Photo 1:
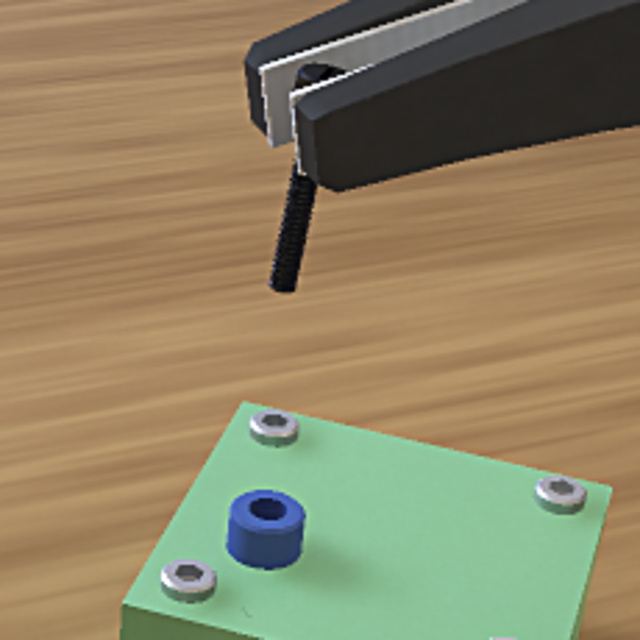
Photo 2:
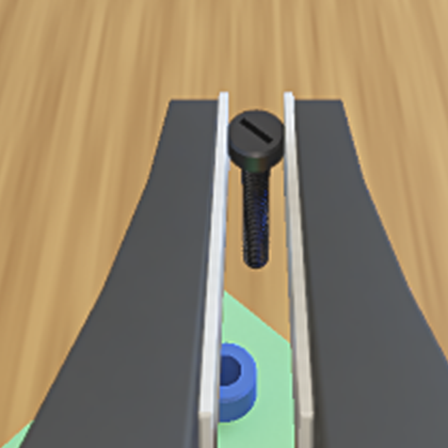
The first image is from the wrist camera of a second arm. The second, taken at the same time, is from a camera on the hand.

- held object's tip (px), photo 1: (281, 287)
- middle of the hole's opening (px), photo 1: (268, 509)
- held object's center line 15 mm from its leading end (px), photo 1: (310, 152)
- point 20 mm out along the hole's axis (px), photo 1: (285, 349)
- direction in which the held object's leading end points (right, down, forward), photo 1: [-0.18, 0.82, 0.54]
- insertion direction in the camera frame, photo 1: [-0.09, 0.81, 0.58]
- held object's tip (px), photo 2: (255, 258)
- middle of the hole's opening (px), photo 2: (224, 370)
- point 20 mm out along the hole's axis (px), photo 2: (221, 276)
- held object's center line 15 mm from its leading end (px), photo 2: (255, 180)
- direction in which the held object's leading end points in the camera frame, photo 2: [0.00, 0.72, 0.69]
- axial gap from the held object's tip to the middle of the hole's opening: 25 mm
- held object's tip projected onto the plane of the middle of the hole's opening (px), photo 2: (256, 377)
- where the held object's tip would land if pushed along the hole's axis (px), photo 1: (260, 487)

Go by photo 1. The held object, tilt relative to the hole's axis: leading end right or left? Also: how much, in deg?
5 degrees left

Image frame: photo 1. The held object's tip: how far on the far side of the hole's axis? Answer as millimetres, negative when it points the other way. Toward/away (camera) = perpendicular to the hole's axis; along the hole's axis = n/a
+4

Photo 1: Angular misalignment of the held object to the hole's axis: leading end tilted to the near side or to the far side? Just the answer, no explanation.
near side

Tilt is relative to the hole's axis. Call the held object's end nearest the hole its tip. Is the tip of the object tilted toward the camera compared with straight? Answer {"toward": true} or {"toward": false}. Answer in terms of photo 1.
{"toward": true}

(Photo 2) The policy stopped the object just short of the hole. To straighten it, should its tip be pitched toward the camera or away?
Its tip should be pitched toward the camera.

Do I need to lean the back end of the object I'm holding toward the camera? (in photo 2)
No.

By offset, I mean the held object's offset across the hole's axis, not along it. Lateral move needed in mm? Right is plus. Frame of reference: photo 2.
-4 mm
